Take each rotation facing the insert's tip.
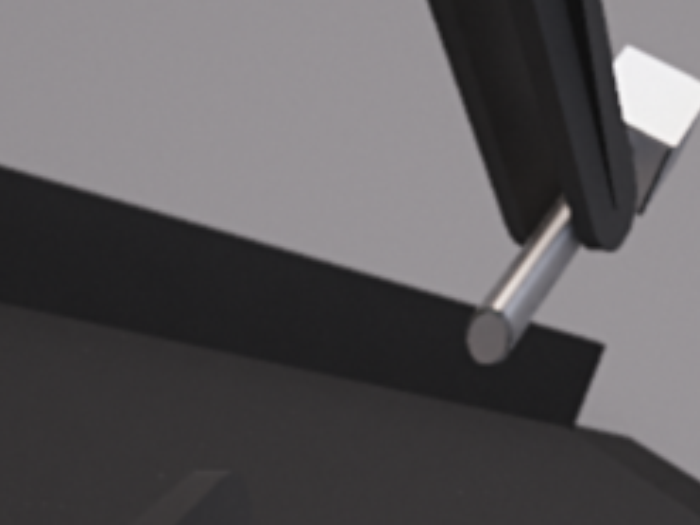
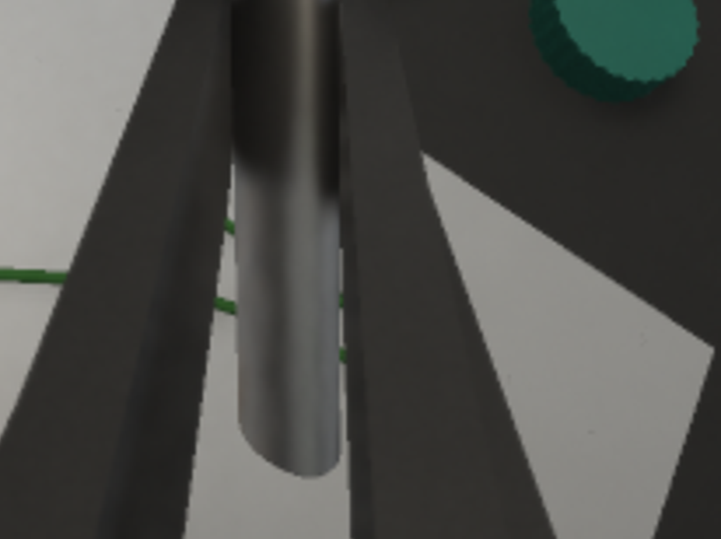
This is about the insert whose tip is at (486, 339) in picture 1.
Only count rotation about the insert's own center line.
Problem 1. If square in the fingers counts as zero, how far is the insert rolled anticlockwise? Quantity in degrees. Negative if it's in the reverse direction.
-32
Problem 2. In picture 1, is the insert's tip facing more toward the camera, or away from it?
toward
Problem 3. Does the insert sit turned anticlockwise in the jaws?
no
